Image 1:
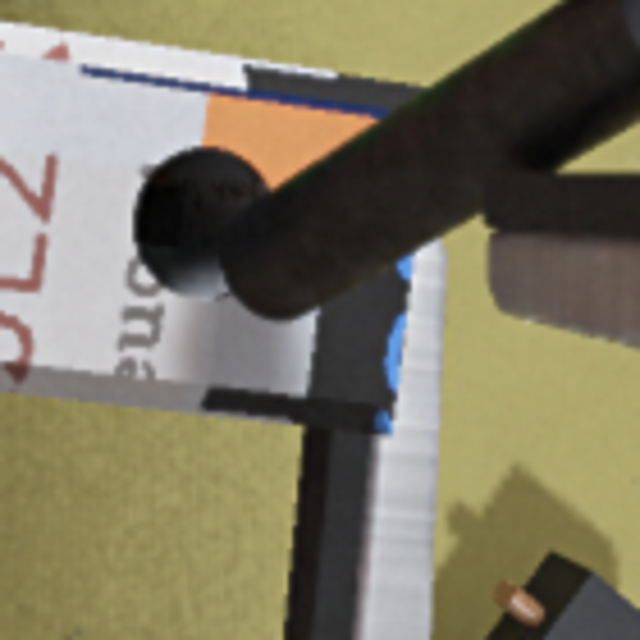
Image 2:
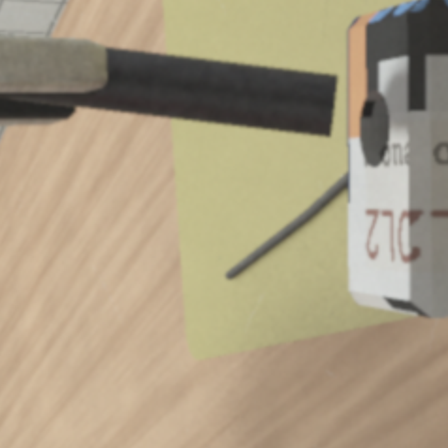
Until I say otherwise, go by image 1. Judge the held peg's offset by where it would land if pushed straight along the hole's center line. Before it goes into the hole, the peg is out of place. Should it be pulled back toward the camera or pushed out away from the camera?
Pulled back
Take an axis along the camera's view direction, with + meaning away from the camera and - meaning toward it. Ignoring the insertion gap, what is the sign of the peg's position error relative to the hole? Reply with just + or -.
+
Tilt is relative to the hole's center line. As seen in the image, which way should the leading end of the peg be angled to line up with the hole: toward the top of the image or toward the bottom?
top
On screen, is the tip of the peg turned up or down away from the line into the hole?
down
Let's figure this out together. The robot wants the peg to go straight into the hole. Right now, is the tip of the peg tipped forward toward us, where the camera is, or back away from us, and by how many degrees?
Forward toward us, 8 degrees.
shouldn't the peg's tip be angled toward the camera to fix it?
no
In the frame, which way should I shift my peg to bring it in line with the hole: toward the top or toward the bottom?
top
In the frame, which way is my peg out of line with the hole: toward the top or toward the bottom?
bottom
